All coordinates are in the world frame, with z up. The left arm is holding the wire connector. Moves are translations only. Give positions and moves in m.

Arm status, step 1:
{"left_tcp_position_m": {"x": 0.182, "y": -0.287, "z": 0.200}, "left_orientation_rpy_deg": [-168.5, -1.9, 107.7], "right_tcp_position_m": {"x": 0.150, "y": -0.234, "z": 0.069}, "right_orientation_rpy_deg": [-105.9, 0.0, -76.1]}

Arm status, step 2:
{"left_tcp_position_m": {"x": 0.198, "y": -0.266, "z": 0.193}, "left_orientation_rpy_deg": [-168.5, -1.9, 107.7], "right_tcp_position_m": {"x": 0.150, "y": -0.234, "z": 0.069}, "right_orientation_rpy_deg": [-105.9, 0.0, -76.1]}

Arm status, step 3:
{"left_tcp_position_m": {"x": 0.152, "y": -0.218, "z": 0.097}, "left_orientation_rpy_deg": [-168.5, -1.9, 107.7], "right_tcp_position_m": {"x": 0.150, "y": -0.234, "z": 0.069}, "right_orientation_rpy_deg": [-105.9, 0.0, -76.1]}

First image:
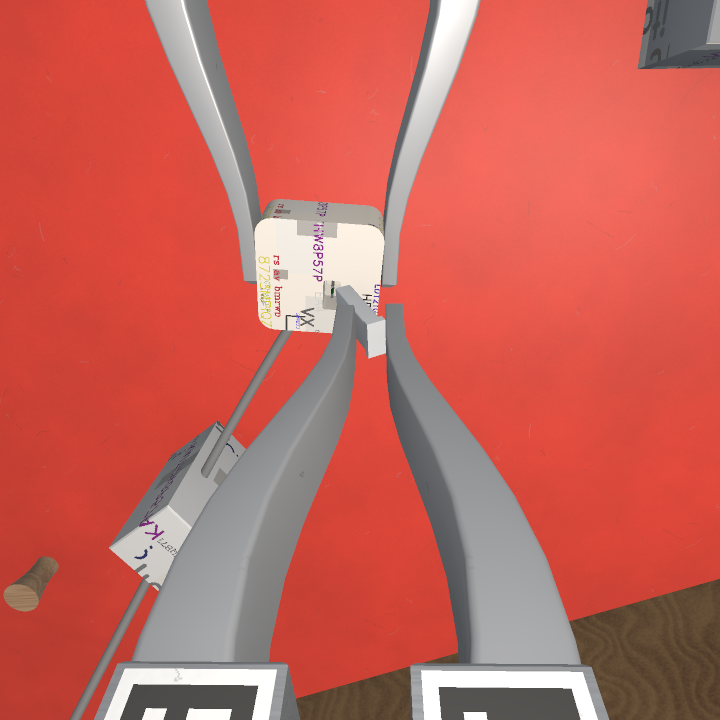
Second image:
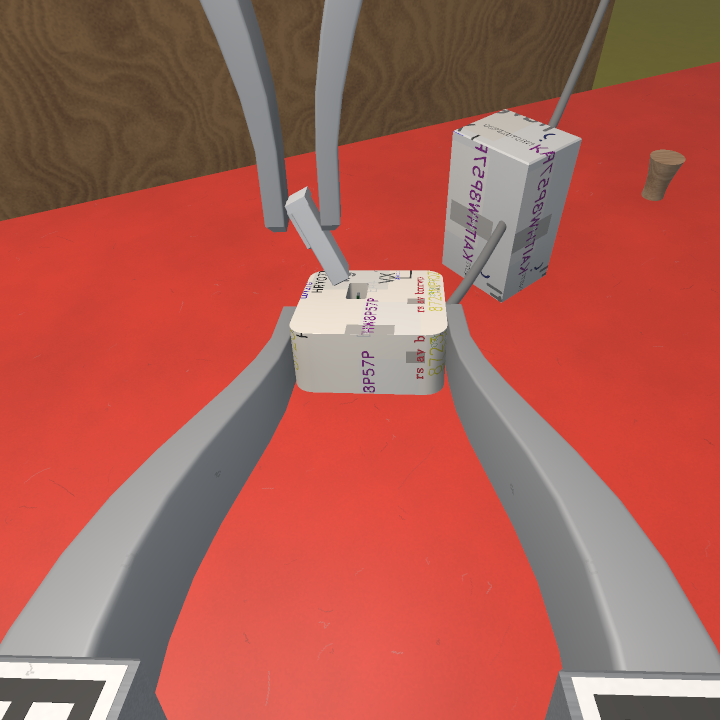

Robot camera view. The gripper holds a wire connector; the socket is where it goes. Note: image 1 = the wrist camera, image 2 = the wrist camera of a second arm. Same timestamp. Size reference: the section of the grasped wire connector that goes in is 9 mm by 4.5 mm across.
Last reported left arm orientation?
[-168.5, -1.9, 107.7]

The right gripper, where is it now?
{"x": 0.150, "y": -0.234, "z": 0.069}
